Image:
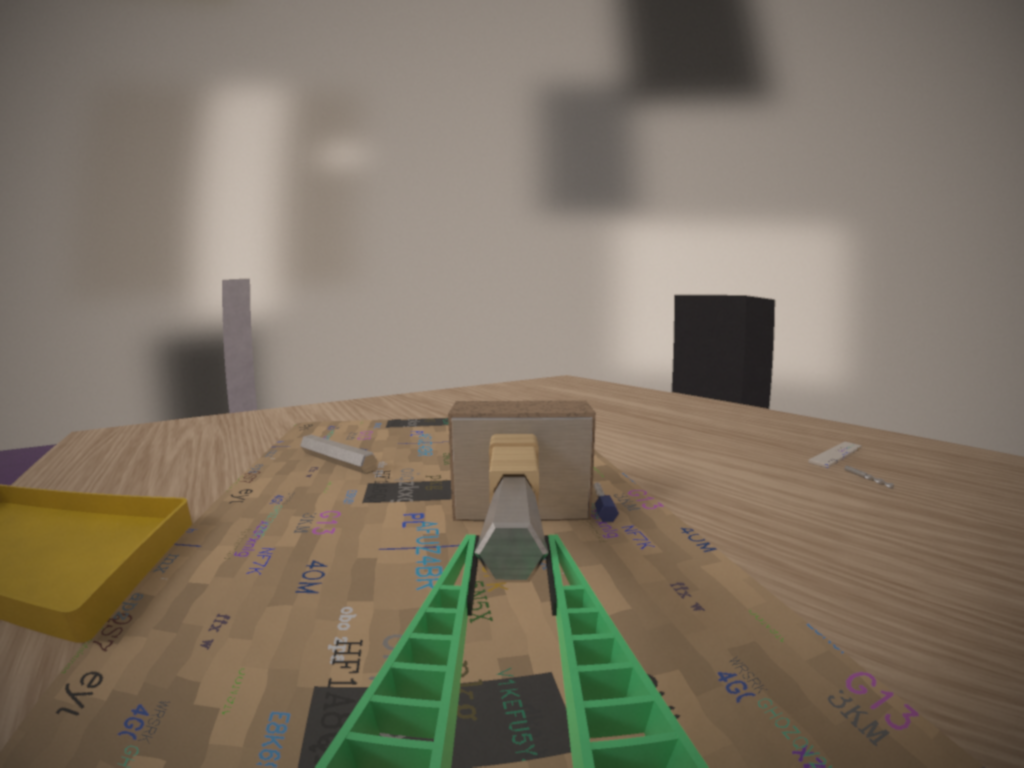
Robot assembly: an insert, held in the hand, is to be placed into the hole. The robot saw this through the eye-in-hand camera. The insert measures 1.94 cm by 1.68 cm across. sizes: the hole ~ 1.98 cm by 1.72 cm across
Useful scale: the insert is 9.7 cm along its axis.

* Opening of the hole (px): (514, 491)
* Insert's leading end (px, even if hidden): (514, 494)
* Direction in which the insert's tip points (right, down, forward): [0.01, 0.07, 1.00]
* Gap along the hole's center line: 4.4 mm
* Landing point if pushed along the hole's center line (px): (514, 491)

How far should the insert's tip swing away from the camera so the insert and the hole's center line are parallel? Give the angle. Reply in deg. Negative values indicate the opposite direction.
-13

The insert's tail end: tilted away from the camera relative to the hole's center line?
No

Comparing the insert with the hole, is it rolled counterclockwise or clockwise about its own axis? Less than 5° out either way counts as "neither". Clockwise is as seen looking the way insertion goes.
neither

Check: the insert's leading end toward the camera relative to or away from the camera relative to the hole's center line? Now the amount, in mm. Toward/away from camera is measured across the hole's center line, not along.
0.0 mm

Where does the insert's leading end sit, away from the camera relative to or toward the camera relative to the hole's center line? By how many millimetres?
0.0 mm

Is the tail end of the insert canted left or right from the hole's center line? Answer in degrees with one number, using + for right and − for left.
-1
